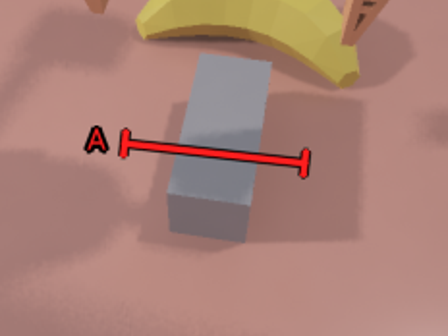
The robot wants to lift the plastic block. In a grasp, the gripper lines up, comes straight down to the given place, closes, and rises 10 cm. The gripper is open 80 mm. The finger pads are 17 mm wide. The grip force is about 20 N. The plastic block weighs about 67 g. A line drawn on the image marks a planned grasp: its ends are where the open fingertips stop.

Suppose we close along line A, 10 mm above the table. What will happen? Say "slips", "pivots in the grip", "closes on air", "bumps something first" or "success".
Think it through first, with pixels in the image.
Open fingertips: (124, 143) and (304, 163)
Way in: clear.
The fingers overlap it by 21 mm from their tips.
Width at the pads: 32 mm
Once gripped, the pads press on it head-on.
Weight: about 67 g
Center of mass: (221, 145), 1 mm horizontally from the middle of where it's gripped
The pads can hold that.
Answer: success
